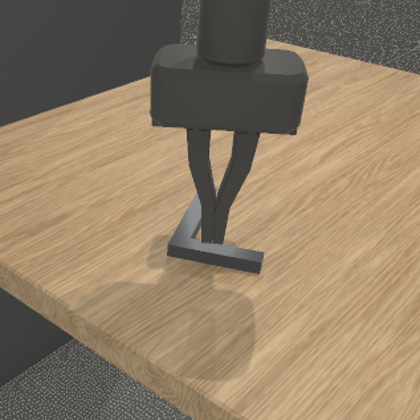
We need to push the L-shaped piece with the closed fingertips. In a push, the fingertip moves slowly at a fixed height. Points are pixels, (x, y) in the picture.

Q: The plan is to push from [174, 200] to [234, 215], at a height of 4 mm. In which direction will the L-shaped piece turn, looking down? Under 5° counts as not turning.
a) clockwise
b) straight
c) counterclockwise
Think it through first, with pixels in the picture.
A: In the picture, it goes mostly right.
The center of mass is at [203, 231].
The push's line passes above the center of mass.
Pushing right, above the center of mass, turns it clockwise.
Answer: a
